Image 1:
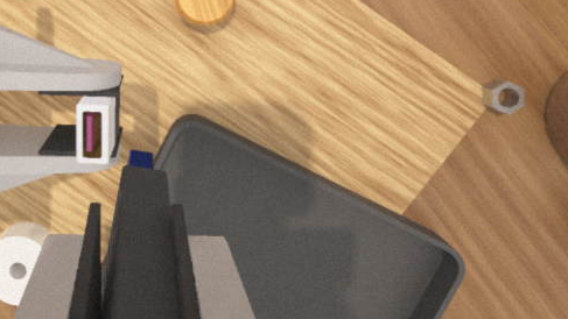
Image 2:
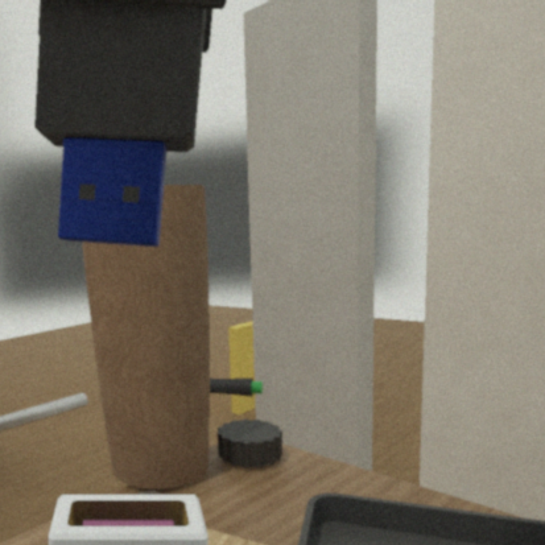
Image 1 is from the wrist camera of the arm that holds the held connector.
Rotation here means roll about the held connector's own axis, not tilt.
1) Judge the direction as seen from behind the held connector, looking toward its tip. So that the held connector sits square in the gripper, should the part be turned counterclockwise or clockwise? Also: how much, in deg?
counterclockwise, 9.0°
